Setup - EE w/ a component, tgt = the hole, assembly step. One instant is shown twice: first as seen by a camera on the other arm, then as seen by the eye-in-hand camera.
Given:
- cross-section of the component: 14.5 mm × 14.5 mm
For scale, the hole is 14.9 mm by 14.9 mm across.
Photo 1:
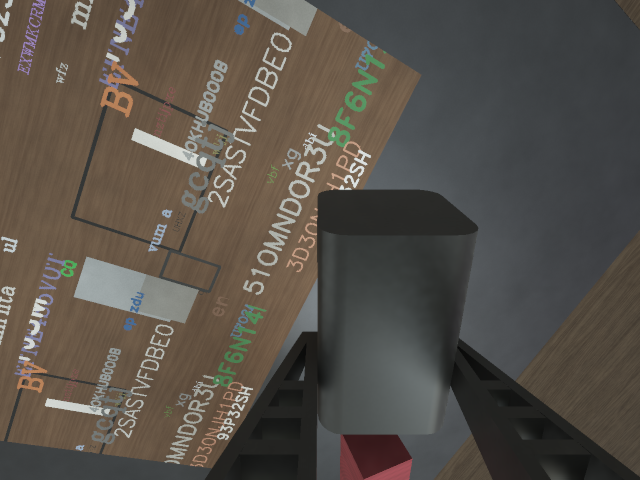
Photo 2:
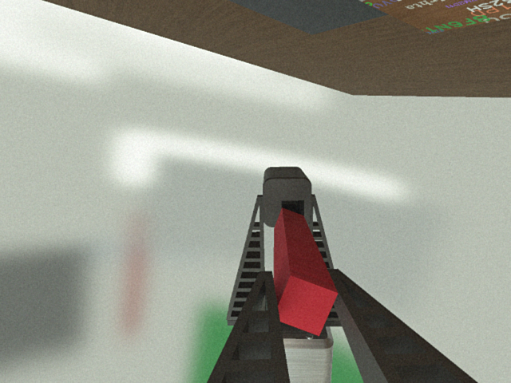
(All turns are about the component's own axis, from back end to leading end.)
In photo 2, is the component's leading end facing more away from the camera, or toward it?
Away
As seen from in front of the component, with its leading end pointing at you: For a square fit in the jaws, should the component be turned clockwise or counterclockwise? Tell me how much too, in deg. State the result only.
21 degrees clockwise
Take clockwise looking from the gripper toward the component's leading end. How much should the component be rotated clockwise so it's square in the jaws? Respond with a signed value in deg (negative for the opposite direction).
-21
